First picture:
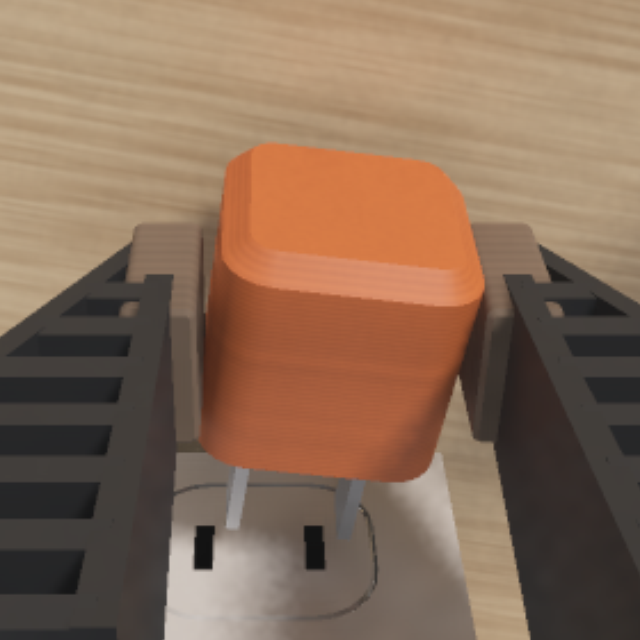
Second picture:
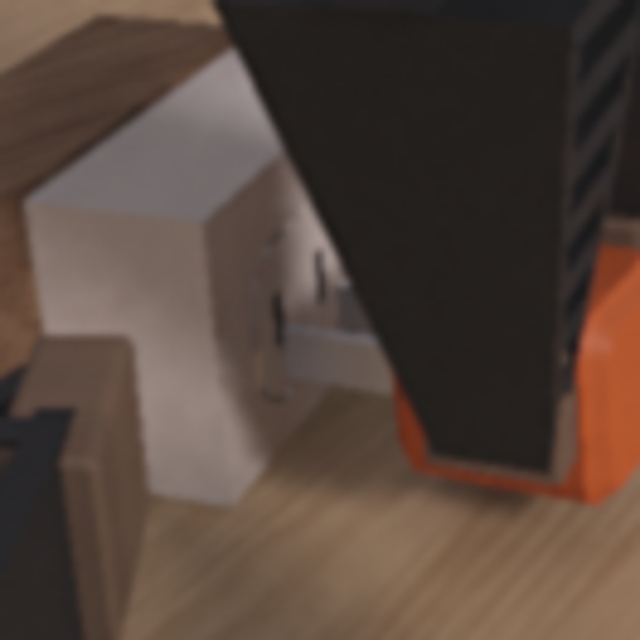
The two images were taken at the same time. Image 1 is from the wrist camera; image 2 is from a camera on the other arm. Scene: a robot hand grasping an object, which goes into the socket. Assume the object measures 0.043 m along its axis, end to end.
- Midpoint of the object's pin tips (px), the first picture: (287, 515)
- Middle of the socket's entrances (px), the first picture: (259, 547)
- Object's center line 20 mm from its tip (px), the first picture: (314, 385)
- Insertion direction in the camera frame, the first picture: [0.00, 0.84, 0.54]
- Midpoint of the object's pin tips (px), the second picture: (313, 327)
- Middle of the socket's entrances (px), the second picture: (300, 297)
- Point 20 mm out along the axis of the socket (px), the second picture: (453, 317)
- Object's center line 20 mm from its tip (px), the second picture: (459, 350)
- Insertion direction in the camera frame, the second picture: [-0.94, -0.14, 0.31]
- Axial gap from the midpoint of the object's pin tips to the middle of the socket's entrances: 2.9 mm
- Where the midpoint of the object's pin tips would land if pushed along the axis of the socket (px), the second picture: (291, 324)
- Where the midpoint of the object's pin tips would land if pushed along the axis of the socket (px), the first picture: (286, 534)

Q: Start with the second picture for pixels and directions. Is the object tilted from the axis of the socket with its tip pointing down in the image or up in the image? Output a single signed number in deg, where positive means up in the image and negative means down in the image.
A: 1

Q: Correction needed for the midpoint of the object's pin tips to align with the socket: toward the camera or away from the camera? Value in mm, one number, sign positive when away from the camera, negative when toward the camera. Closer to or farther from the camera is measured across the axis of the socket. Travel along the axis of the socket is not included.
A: 1.8

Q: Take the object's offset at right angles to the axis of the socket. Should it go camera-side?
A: No.

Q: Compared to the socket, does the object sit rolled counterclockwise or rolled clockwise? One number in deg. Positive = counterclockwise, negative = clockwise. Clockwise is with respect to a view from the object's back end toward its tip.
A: 0

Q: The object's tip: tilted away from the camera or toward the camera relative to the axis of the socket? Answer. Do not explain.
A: Away

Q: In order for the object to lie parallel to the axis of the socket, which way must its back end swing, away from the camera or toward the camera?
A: Away

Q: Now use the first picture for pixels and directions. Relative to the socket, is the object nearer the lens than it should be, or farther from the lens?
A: Farther

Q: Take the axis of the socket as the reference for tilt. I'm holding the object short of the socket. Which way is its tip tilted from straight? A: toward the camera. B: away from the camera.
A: B

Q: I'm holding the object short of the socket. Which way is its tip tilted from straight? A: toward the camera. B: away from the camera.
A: B

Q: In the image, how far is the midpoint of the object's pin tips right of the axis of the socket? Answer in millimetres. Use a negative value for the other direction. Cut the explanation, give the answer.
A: 3.2
